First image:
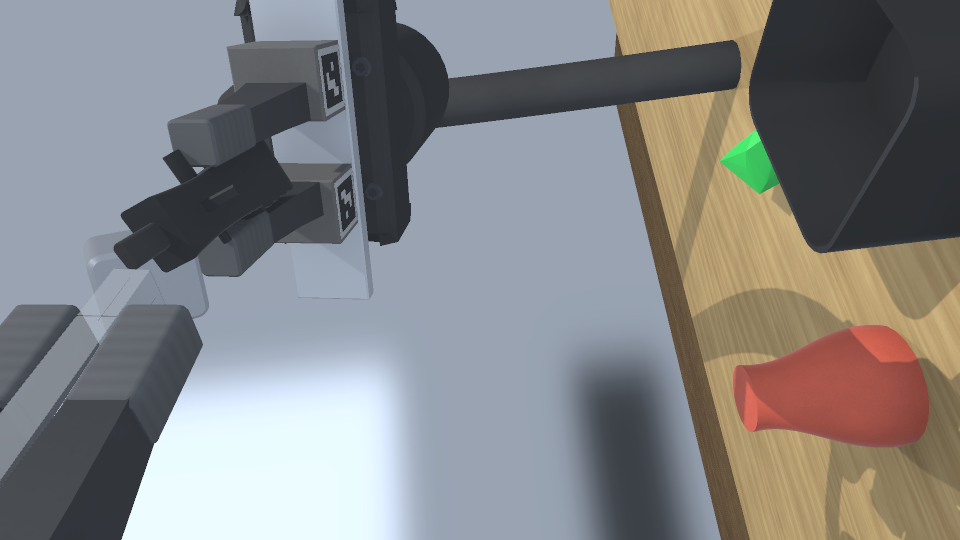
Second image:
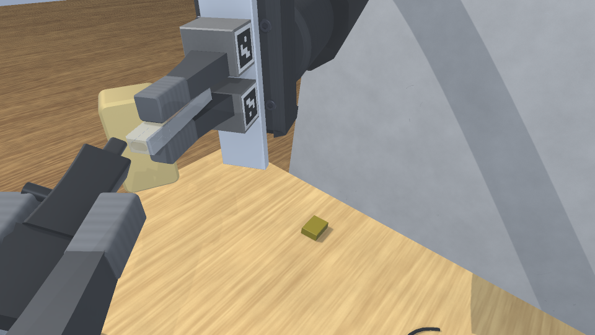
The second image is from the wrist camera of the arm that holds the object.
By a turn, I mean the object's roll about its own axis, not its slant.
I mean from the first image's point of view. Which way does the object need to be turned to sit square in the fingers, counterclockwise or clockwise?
clockwise
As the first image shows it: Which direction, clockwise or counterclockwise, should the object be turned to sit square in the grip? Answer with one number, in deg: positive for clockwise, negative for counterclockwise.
26
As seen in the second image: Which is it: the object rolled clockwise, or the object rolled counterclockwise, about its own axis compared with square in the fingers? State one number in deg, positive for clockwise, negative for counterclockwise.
26
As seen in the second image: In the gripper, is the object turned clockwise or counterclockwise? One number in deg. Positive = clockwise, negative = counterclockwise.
26
